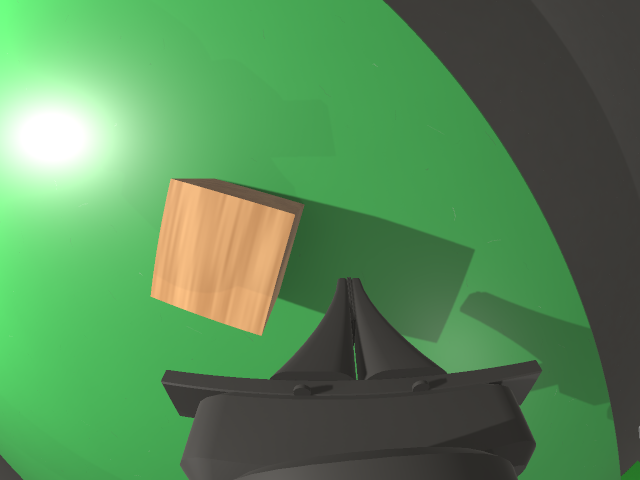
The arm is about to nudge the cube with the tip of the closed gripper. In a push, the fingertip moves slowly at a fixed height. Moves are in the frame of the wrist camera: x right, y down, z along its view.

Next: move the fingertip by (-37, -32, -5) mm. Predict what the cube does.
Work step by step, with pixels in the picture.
The push goes from (348, 289) to (266, 221).
In the picture, it goes mostly left.
The center of mass is at (232, 246). Projected to the push's height, it's at (222, 253).
The push's line passes above the center of mass.
Pushing left, above the center of mass, turns it counterclockwise.
Answer: It slides, and turns counterclockwise by about 25° (seen from above).
